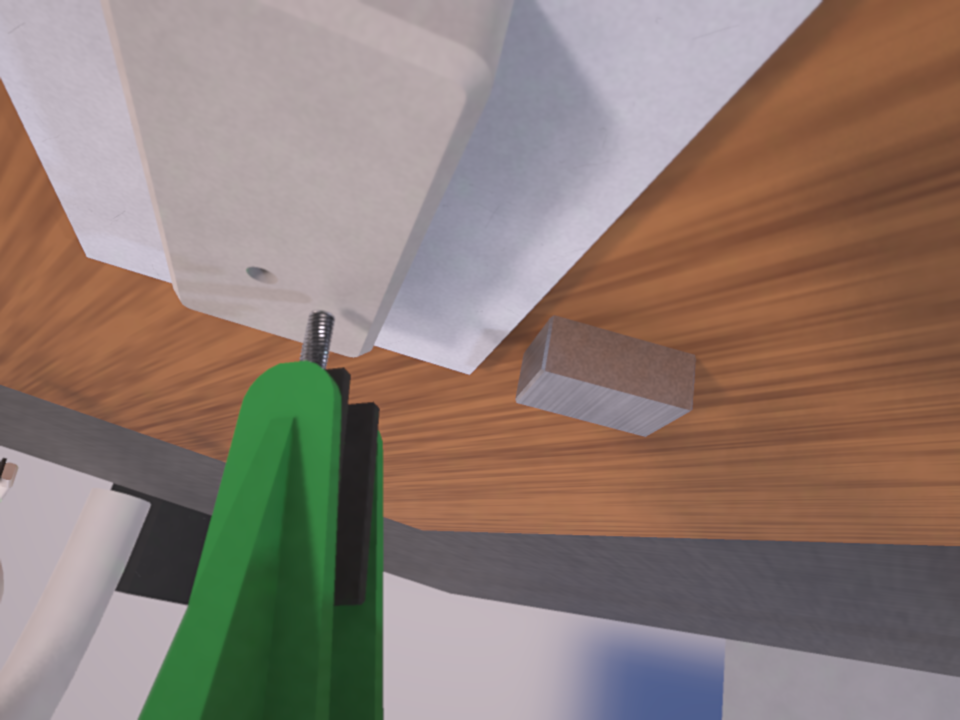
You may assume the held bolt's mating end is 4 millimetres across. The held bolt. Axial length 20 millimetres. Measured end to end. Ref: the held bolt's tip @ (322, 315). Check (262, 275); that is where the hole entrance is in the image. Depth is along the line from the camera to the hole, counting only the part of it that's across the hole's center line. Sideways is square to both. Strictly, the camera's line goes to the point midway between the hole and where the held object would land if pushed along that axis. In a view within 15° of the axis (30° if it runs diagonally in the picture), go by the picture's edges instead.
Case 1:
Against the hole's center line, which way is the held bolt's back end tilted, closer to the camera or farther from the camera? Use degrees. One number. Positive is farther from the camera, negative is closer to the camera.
-4.4
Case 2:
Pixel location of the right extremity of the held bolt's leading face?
(335, 319)
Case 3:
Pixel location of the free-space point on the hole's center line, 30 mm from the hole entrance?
(186, 474)
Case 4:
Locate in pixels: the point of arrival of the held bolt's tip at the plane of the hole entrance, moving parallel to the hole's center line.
(327, 299)
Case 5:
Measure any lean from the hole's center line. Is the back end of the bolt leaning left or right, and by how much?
Right, 5.8°
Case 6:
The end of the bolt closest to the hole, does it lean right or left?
It leans left.
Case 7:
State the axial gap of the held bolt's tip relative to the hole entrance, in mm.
2.8
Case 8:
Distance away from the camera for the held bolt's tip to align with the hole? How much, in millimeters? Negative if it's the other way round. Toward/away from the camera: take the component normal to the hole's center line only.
-0.2
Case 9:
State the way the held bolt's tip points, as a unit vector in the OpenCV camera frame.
[0.07, -0.90, 0.43]
